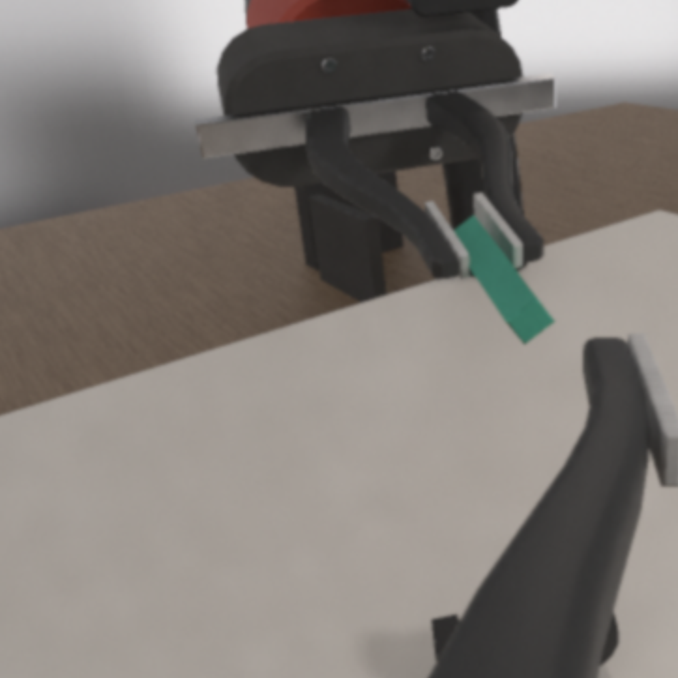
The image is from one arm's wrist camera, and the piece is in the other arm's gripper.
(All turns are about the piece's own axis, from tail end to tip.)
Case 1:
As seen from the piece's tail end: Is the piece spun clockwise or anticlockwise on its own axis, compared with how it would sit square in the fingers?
Clockwise
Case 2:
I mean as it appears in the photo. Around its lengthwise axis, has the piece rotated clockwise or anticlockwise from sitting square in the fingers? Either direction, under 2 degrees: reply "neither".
Anticlockwise
